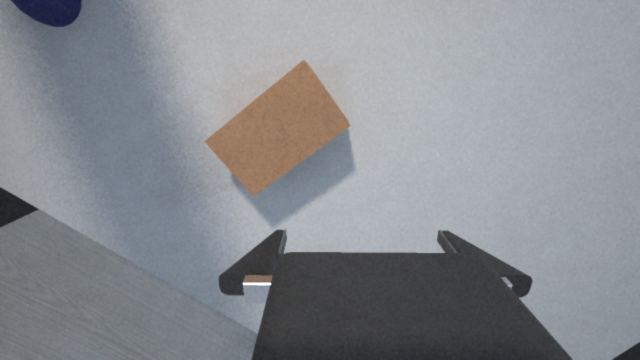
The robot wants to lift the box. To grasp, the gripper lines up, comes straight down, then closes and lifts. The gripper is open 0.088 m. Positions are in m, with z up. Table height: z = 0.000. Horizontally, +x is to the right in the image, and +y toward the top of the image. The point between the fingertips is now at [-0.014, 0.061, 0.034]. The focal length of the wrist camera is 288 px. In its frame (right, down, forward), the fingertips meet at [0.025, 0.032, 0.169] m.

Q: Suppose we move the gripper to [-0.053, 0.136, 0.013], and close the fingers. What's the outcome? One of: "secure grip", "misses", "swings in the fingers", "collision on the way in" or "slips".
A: slips

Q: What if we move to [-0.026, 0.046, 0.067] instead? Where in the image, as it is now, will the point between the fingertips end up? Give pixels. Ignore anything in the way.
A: [346, 296]

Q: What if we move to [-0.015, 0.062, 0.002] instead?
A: [355, 209]
